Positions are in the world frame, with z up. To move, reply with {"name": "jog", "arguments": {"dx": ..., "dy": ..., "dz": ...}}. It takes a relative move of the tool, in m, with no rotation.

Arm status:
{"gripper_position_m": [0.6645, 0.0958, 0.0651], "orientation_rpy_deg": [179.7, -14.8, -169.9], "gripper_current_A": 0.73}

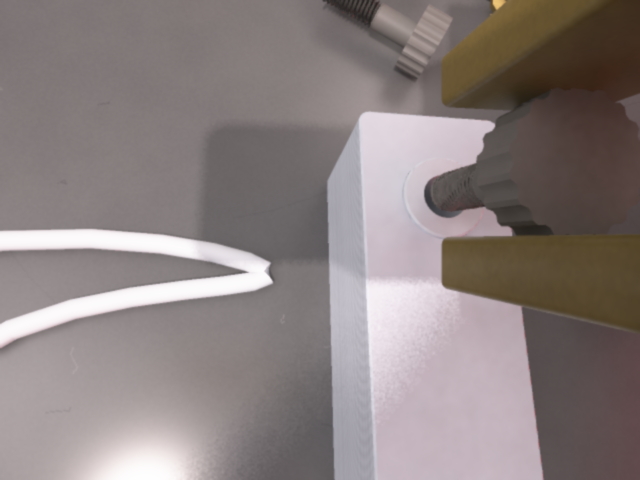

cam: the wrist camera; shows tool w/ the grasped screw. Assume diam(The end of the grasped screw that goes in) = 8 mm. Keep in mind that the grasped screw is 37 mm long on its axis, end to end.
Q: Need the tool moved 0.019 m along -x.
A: {"name": "jog", "arguments": {"dx": -0.0190, "dy": 0.0000, "dz": 0.0000}}
